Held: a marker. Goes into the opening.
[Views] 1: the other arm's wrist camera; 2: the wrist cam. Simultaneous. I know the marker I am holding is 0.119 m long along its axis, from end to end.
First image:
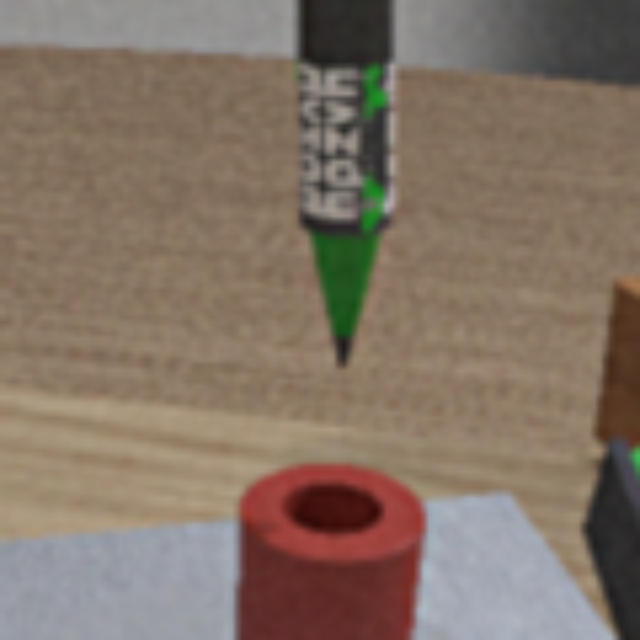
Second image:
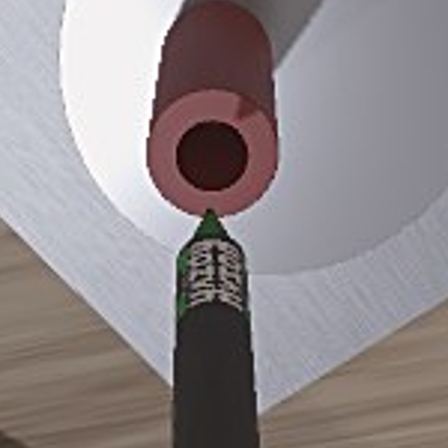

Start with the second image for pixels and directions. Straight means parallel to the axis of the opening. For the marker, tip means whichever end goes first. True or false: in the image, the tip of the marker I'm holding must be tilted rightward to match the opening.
True
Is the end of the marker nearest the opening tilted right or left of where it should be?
left
